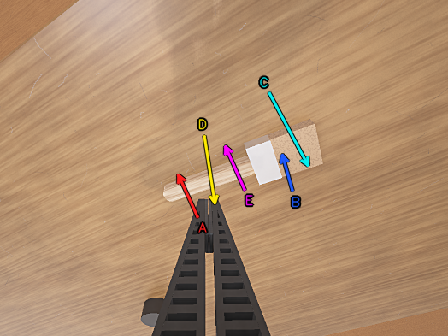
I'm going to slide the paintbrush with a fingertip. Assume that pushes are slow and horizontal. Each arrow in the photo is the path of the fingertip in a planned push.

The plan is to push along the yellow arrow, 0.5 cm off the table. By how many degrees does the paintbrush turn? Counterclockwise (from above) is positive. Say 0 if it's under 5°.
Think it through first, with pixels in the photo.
The push goes from (204, 136) to (214, 203).
In the photo, it goes mostly down.
The center of mass is at (253, 164).
The push's line passes left of the center of mass.
Pushing down, left of the center of mass, turns it counterclockwise.
Answer: 32
